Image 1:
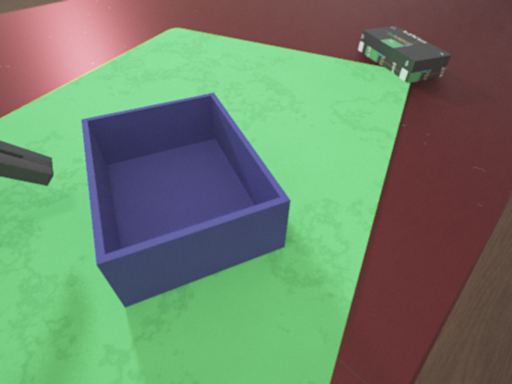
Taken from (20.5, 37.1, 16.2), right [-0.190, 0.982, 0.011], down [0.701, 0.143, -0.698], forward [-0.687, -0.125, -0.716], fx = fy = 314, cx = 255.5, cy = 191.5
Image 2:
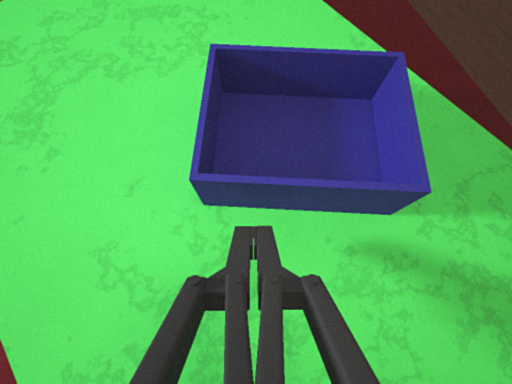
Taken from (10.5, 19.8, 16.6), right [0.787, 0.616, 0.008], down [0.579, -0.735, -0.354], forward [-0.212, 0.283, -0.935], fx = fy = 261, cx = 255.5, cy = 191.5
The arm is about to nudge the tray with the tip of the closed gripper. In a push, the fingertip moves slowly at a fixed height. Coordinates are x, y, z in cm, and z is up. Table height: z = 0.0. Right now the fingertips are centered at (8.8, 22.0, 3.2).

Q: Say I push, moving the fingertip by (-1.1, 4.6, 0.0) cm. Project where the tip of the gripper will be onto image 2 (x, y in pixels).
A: (287, 160)

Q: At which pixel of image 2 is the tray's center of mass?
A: (300, 135)

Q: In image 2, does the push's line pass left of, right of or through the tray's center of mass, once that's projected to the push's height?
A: Through it

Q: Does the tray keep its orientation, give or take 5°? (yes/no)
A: yes
